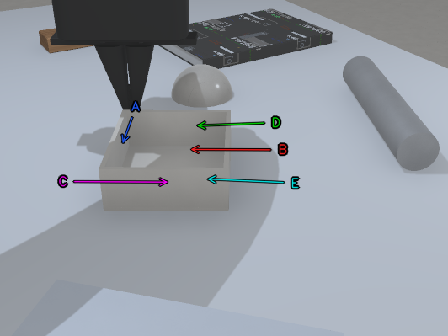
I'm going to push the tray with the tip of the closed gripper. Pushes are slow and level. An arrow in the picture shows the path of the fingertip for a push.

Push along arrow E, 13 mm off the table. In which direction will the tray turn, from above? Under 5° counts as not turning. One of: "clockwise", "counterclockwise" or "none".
clockwise
